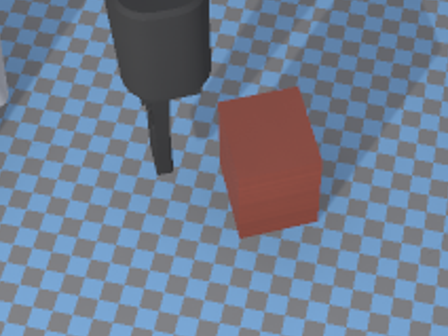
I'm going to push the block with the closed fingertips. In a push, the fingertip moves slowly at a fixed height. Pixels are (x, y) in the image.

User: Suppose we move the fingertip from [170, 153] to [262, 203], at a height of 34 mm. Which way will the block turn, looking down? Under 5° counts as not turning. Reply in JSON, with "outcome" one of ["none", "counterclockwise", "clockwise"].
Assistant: {"outcome": "counterclockwise"}
